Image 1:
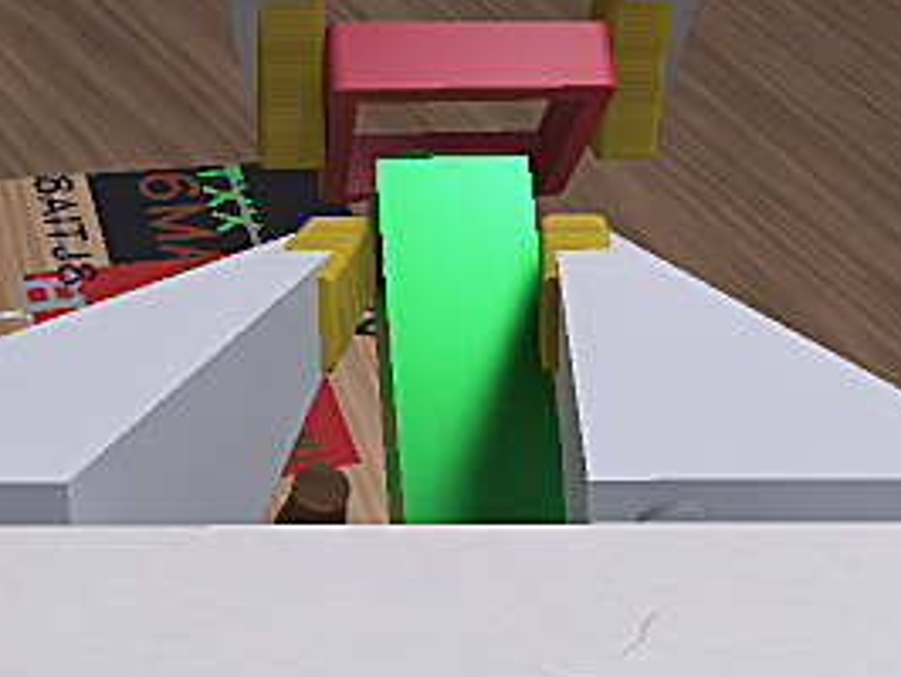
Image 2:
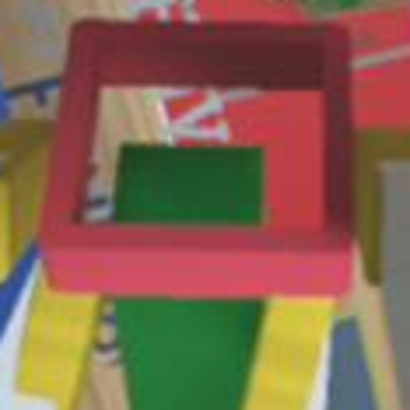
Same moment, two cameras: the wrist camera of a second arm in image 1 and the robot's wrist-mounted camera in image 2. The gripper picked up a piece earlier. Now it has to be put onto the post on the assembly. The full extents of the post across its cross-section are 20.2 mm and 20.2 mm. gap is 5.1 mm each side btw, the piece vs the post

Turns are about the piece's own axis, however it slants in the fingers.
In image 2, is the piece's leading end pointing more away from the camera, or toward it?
Away
